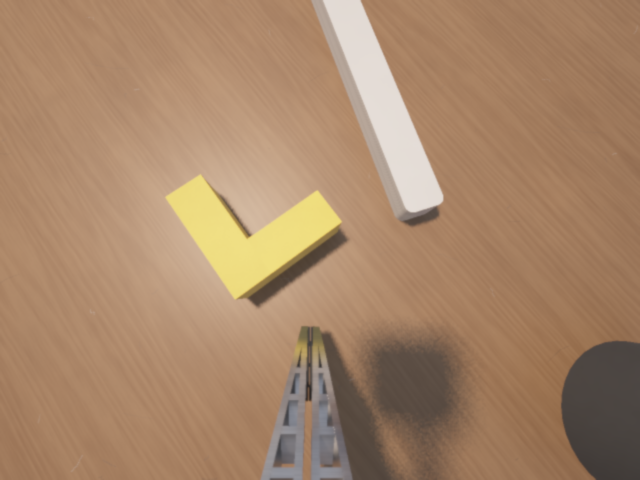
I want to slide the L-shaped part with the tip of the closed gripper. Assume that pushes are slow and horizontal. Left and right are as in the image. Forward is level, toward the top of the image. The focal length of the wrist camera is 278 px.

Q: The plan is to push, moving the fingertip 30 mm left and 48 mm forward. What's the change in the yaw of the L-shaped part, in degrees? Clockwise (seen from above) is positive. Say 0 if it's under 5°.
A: 0

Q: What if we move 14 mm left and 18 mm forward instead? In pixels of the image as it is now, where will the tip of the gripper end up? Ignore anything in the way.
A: [284, 301]
